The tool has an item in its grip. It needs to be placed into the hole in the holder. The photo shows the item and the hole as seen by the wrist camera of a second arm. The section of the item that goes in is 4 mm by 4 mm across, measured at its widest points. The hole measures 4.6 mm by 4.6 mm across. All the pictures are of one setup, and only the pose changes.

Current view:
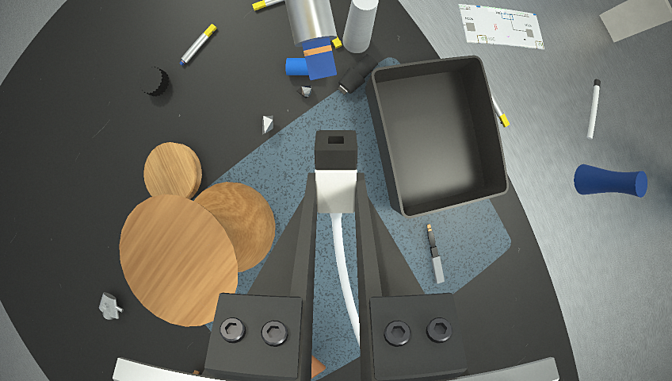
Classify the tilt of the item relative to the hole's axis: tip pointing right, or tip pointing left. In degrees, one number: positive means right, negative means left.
11

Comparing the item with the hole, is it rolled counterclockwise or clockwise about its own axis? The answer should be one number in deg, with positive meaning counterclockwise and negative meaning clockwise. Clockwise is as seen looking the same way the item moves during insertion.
2

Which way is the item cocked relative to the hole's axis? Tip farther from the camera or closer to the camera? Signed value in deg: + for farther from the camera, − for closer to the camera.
-16

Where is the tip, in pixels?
[323, 77]

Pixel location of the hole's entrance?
[335, 139]

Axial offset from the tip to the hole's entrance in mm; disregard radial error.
30 mm

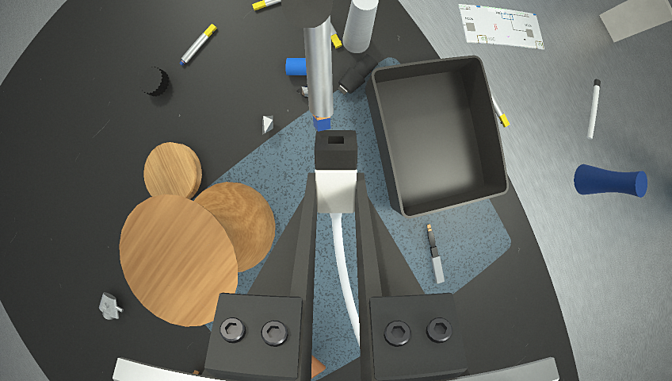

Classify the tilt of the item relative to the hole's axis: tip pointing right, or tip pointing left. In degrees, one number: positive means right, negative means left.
2

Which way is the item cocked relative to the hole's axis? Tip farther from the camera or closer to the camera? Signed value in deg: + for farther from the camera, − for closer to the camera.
0

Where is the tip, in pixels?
[322, 127]

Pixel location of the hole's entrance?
[335, 139]

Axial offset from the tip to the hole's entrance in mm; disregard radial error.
2 mm

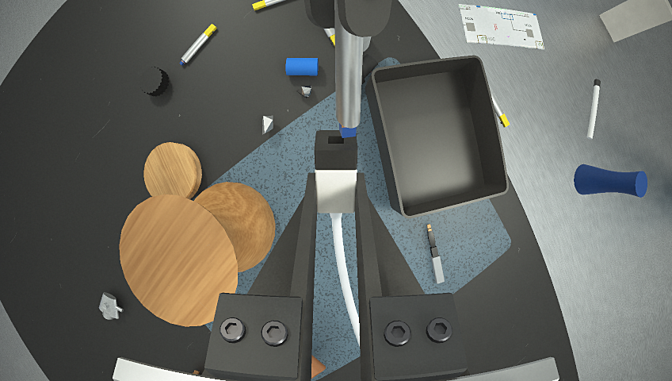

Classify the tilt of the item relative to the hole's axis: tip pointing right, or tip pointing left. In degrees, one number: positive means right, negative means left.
0

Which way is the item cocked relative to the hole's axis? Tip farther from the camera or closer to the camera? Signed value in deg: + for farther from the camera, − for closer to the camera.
8

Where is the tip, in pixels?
[347, 133]

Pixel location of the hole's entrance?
[335, 139]

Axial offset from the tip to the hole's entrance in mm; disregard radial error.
2 mm

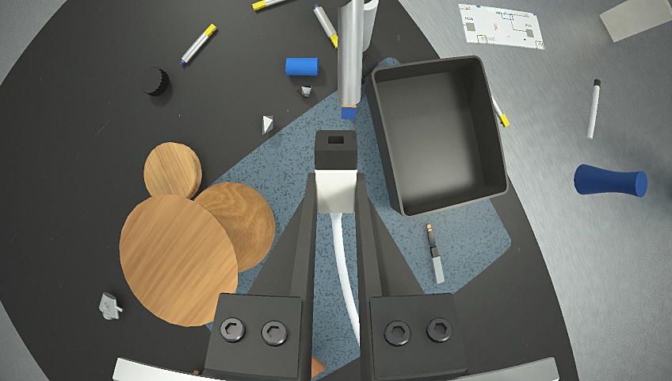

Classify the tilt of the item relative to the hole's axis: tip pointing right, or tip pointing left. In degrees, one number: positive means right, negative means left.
0

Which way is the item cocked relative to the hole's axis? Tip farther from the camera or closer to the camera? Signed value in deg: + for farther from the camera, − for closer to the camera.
0

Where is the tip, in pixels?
[348, 116]

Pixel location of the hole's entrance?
[335, 139]

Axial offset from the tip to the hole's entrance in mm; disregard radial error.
7 mm

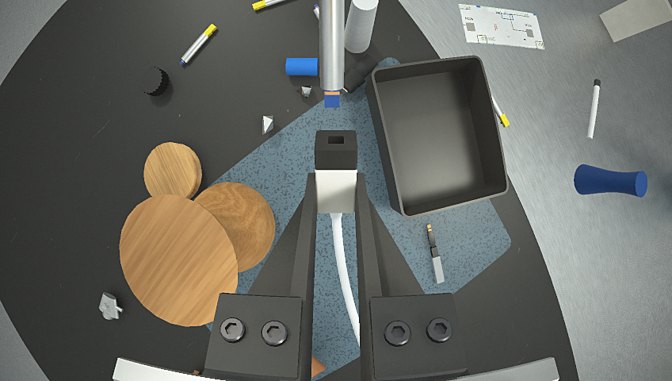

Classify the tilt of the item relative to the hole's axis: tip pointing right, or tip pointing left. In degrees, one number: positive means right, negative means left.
0

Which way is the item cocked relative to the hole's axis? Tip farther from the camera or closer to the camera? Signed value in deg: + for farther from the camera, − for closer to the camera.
-6

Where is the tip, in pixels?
[332, 105]

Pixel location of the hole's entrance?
[335, 139]

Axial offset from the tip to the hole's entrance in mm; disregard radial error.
11 mm

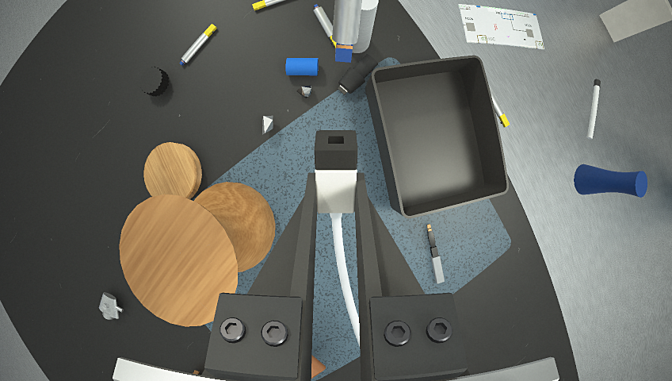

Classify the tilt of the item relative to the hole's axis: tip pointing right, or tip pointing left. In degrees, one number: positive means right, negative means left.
-4

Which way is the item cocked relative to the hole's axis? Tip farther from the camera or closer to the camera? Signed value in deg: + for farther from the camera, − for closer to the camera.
4

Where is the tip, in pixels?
[342, 59]

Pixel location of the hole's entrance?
[335, 139]

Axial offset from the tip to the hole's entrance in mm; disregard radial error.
24 mm
